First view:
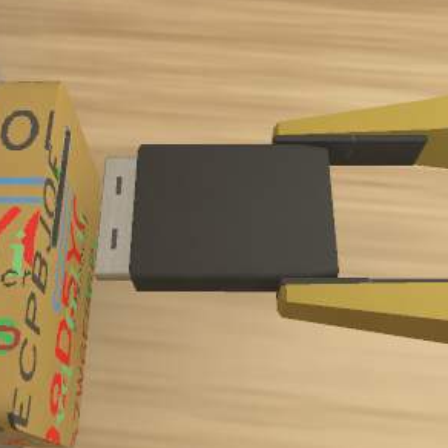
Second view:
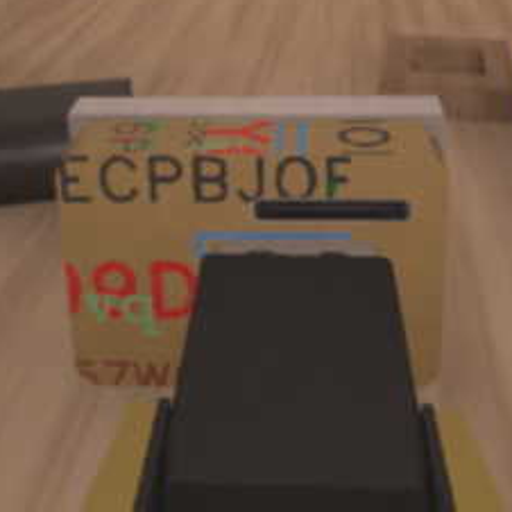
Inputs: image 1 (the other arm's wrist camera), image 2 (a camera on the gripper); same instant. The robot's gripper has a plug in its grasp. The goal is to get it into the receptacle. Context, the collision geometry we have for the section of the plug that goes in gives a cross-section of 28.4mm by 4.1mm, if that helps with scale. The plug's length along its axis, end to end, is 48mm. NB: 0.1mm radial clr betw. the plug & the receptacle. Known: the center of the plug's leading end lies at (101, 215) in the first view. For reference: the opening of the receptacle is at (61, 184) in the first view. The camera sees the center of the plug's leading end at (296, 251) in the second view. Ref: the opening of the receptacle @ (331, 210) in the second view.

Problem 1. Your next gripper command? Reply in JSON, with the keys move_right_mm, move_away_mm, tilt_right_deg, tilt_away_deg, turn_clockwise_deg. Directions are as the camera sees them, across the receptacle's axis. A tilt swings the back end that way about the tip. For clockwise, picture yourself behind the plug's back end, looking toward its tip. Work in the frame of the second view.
{"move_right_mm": 6.4, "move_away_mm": -2.1, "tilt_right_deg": 0, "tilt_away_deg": 0, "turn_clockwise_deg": -1}
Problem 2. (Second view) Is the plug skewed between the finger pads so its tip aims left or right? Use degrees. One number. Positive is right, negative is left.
0.0
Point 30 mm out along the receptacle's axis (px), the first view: (201, 184)
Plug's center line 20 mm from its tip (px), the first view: (195, 216)
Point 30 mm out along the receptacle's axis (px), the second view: (339, 329)
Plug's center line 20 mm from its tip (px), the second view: (295, 335)
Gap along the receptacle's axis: 8.8 mm
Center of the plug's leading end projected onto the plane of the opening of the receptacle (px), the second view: (296, 221)
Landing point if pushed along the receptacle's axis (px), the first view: (60, 215)
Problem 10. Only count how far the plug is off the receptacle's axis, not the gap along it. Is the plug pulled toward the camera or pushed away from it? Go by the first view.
pulled
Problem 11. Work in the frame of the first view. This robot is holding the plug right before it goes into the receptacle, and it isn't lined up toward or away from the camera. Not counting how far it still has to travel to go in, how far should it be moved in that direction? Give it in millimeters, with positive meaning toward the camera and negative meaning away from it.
-0.8 mm
